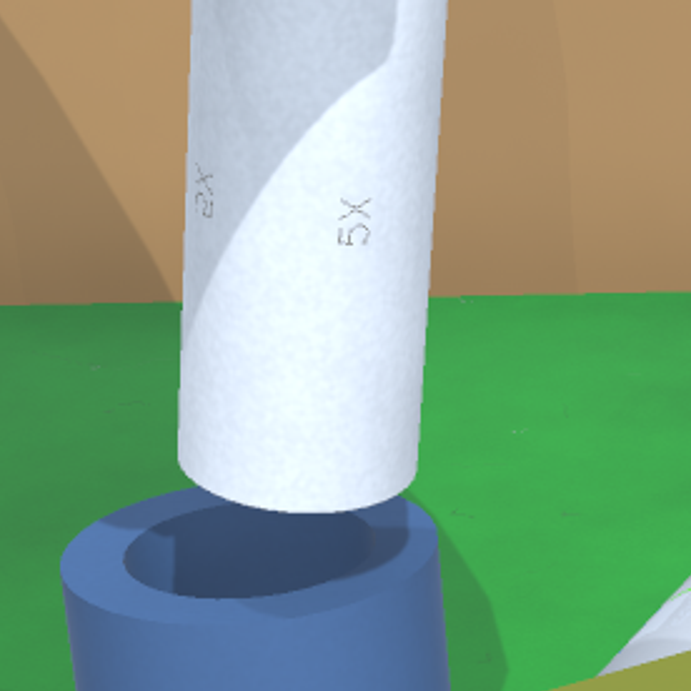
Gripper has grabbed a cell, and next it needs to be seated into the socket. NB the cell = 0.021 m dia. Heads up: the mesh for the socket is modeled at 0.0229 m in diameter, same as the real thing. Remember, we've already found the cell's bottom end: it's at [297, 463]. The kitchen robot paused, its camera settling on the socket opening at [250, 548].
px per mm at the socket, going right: 11.1
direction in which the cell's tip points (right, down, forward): [-0.13, 0.86, 0.49]
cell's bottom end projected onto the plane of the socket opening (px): [308, 572]
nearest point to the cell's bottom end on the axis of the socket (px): [238, 441]
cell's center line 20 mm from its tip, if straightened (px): [275, 248]
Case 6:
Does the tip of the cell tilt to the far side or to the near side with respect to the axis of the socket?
far side
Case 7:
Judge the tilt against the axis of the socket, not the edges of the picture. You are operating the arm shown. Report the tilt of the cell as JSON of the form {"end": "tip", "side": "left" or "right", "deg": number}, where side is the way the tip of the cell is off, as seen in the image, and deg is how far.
{"end": "tip", "side": "left", "deg": 7.6}
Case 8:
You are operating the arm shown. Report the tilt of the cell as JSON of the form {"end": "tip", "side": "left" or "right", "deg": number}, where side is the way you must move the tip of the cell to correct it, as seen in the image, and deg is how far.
{"end": "tip", "side": "right", "deg": 7.6}
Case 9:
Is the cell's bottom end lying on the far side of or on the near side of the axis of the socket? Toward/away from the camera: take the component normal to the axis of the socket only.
near side
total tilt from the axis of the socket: 8.9°
